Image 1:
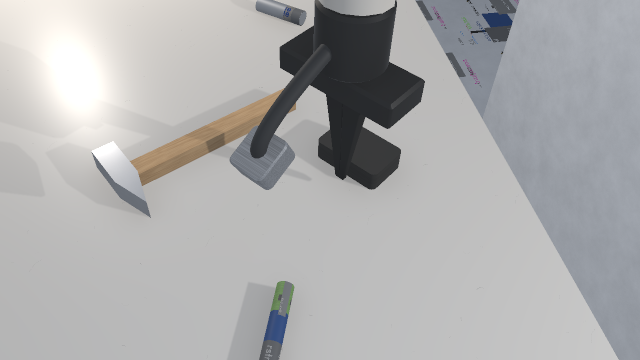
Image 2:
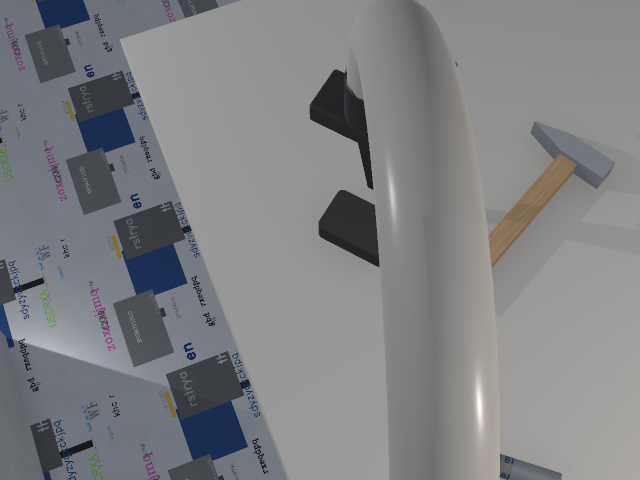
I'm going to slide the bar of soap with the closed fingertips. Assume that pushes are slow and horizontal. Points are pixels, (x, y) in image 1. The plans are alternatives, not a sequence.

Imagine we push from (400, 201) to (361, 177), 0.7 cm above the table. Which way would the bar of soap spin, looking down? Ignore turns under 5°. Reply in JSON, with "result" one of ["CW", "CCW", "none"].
{"result": "CW"}

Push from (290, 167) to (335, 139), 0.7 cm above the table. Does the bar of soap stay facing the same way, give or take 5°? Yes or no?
No

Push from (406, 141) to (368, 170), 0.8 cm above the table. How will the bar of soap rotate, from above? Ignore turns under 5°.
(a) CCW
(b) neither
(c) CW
c

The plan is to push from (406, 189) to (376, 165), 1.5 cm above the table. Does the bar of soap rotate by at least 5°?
No

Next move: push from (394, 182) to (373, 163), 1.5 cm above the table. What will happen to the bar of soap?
It slides along with almost no turn.

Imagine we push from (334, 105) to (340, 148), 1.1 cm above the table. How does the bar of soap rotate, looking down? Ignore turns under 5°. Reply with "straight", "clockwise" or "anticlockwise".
anticlockwise

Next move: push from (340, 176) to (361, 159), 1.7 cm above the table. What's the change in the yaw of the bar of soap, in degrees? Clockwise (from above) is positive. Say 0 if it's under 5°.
-7

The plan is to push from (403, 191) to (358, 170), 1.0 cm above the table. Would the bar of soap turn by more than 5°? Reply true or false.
true

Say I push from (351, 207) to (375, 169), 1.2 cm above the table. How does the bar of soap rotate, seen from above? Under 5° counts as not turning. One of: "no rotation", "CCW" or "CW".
CCW
